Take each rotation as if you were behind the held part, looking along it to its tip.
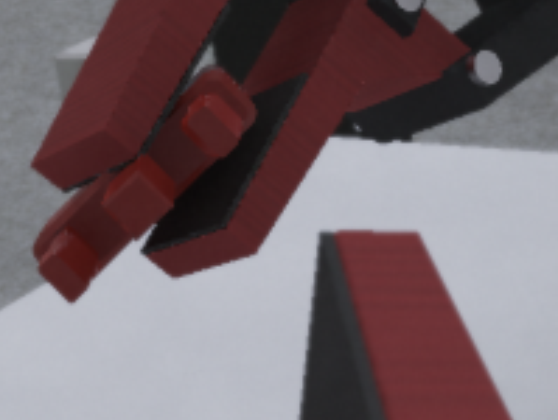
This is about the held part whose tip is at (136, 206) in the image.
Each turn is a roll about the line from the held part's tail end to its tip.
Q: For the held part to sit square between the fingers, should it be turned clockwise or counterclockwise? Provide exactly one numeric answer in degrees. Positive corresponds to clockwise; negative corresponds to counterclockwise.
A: +5.0
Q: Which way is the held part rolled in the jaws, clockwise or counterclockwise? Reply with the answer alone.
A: counterclockwise
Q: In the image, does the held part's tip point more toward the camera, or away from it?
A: toward
